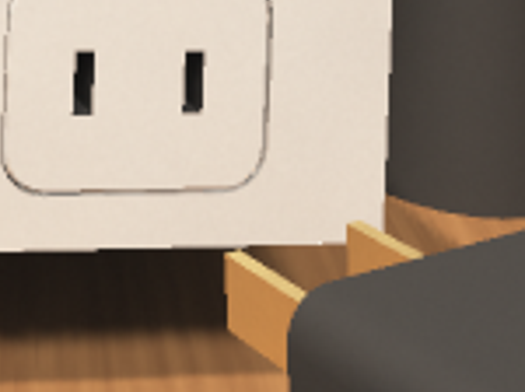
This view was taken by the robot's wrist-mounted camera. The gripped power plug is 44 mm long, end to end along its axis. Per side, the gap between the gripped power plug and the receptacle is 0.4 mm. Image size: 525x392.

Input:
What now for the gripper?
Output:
Swing the gripped power plug's back end 13° left, pivoting on its tip. Twist it 5° clockwise, as seen from its back end. Shift the gripped power plug 3.2 mm up in the image. Then push it straight in.

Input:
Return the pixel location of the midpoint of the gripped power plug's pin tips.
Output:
[292, 272]

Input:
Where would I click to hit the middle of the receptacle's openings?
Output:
[139, 82]

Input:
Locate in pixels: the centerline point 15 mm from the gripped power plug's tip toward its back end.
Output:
[422, 353]

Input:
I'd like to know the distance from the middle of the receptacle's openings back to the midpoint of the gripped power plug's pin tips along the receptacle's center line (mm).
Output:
37.7

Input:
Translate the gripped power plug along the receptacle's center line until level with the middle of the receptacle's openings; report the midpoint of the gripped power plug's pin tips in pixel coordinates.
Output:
[136, 112]

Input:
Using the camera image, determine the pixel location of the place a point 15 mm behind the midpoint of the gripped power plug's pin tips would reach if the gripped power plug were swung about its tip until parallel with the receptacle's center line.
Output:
[383, 365]
